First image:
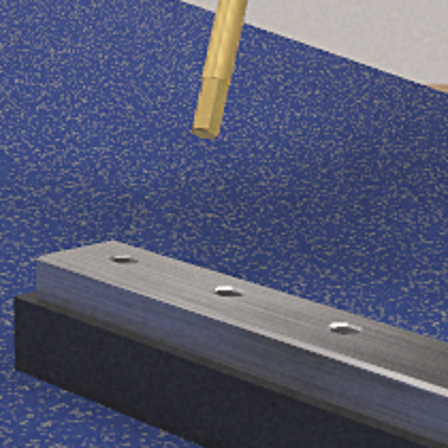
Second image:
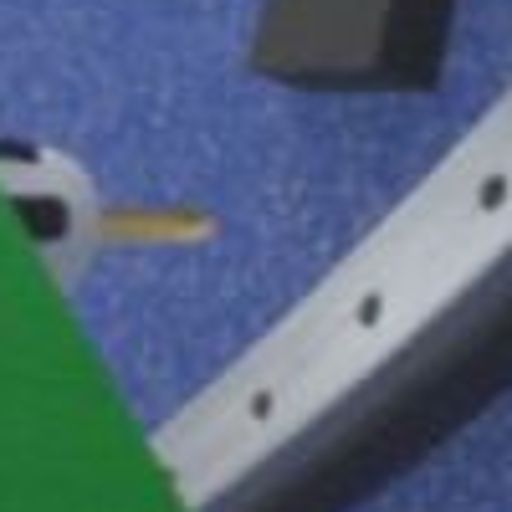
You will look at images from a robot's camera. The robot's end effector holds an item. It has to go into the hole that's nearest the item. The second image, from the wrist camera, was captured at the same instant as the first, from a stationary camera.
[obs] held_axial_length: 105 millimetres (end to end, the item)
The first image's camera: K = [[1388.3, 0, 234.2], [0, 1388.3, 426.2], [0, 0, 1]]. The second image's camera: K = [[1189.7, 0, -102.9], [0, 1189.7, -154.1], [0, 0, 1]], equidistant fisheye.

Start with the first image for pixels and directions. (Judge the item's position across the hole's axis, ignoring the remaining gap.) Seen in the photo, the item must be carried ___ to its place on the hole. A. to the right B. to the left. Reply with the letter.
A
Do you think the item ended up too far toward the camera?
Yes
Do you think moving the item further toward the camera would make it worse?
Yes
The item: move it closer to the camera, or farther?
Farther
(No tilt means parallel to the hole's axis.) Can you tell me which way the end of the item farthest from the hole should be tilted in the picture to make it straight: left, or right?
Left
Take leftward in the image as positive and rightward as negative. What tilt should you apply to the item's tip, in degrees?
-9°
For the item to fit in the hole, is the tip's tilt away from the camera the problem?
No
